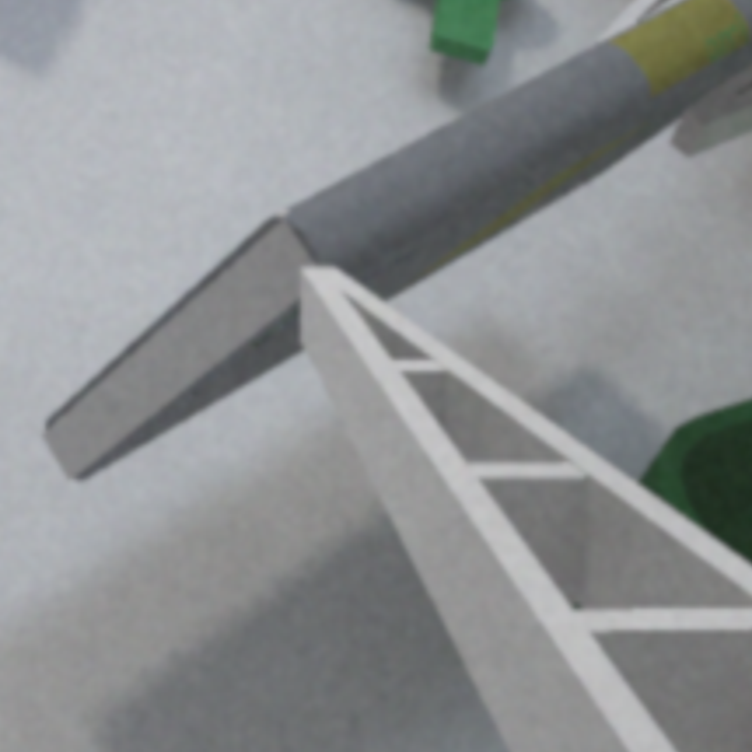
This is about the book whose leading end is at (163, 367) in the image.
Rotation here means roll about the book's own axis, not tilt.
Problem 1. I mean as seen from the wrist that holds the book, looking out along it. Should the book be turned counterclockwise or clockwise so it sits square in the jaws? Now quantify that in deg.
18.7° clockwise
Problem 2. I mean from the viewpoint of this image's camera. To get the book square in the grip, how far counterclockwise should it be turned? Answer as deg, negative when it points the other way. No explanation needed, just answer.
18.7
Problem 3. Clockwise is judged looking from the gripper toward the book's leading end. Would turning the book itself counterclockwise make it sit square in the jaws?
no
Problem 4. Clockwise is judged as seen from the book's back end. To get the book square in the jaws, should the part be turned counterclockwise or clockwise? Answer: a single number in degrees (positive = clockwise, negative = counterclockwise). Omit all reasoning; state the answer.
18.7
